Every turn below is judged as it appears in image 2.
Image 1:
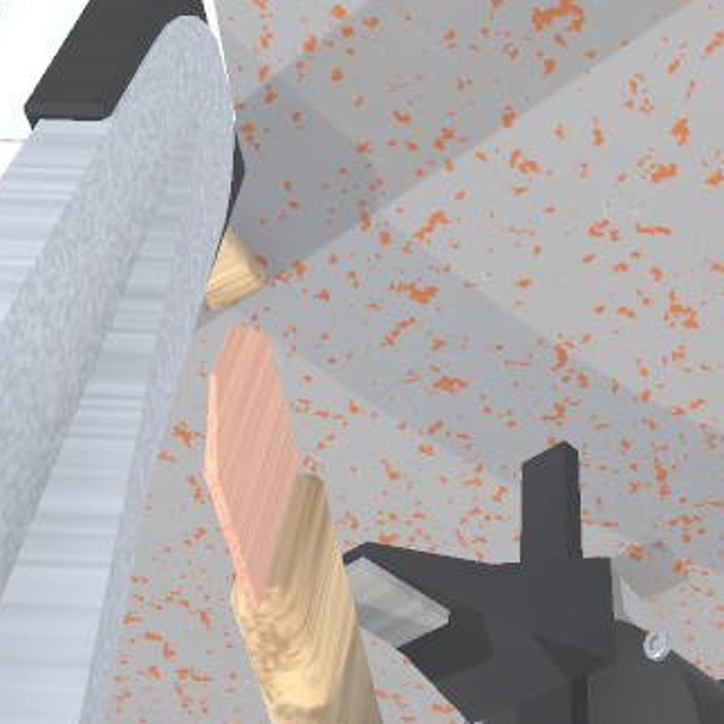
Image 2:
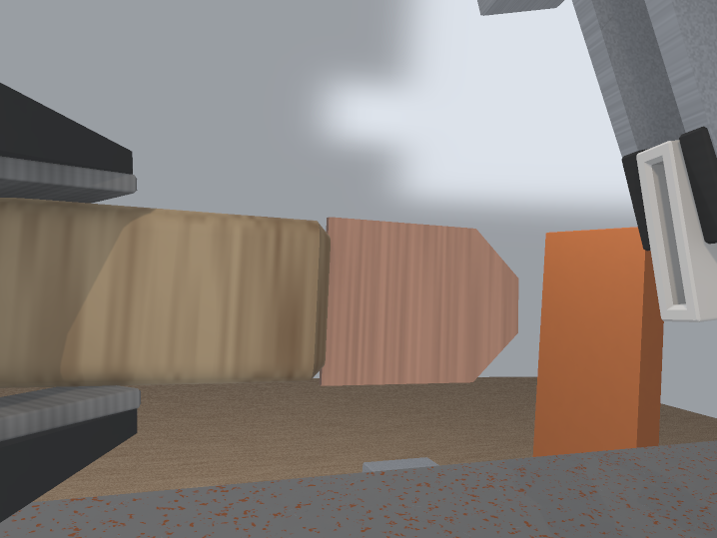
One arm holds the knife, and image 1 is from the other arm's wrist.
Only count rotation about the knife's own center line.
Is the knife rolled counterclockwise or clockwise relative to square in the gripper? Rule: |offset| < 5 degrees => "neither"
neither
